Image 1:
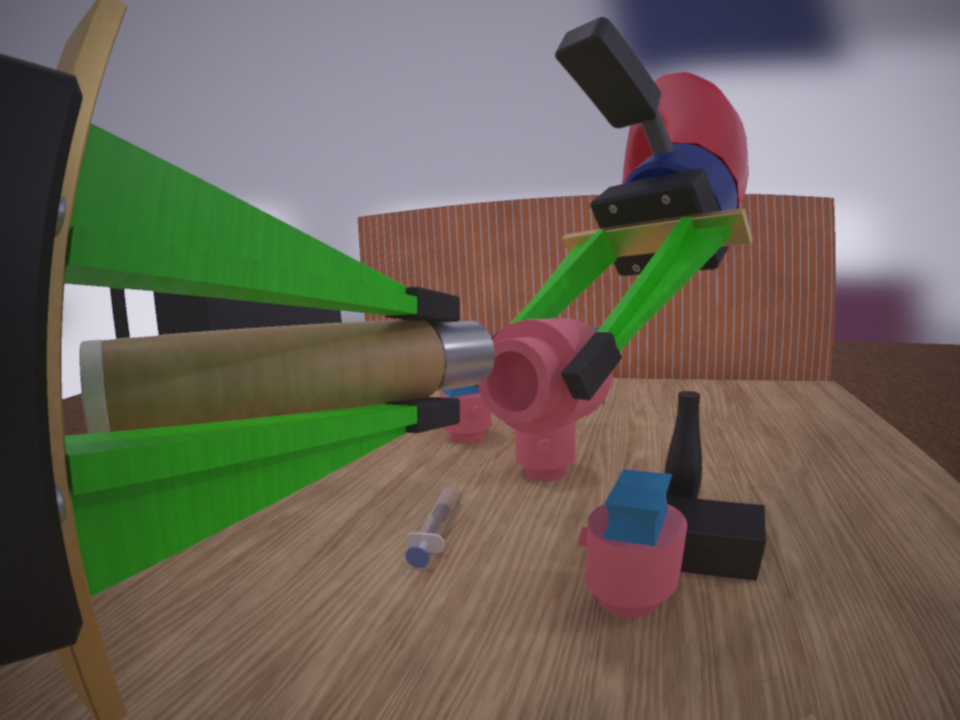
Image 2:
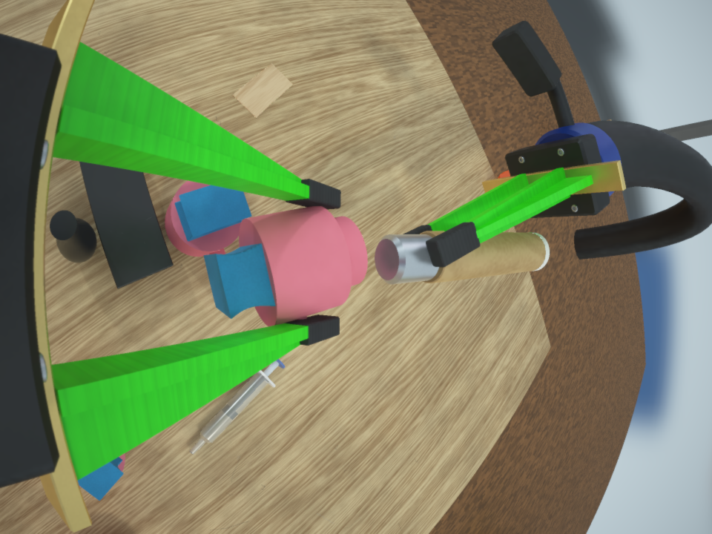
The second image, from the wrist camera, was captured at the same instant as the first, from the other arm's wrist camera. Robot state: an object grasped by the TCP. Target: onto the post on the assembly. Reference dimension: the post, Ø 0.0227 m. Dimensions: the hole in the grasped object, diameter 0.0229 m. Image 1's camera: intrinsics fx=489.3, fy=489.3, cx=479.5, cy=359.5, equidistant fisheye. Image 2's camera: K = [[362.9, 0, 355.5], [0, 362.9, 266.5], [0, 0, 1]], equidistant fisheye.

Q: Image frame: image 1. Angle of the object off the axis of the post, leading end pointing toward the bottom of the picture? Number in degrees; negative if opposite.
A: 1.2
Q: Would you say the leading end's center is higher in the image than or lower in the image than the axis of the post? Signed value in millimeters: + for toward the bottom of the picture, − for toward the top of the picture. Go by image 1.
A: 12.3
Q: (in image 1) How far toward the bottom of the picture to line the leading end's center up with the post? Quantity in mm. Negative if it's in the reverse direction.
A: -12.3
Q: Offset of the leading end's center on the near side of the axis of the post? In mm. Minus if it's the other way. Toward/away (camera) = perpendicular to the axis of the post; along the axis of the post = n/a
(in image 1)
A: 3.0
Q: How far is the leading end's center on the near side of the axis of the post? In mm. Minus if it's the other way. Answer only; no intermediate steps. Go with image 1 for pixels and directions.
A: 3.0
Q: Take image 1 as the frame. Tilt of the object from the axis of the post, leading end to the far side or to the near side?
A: near side
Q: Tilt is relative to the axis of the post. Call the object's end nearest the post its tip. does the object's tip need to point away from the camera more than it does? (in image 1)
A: yes
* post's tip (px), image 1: (476, 352)
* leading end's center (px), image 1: (511, 381)
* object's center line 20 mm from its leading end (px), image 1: (538, 375)
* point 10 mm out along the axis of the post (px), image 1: (496, 350)
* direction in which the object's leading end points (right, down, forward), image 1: [-0.60, 0.09, -0.79]
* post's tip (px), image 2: (386, 259)
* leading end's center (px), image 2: (348, 250)
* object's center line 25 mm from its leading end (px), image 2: (298, 262)
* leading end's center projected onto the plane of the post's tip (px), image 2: (371, 249)
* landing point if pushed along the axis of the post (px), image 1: (486, 386)
